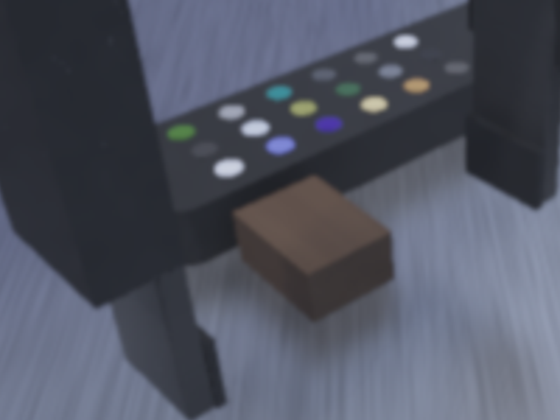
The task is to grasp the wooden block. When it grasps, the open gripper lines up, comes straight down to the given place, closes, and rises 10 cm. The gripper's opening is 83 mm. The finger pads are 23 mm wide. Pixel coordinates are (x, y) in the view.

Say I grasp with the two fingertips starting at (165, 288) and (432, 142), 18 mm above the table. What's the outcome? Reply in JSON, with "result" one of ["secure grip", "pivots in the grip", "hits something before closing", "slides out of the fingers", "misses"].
{"result": "misses"}
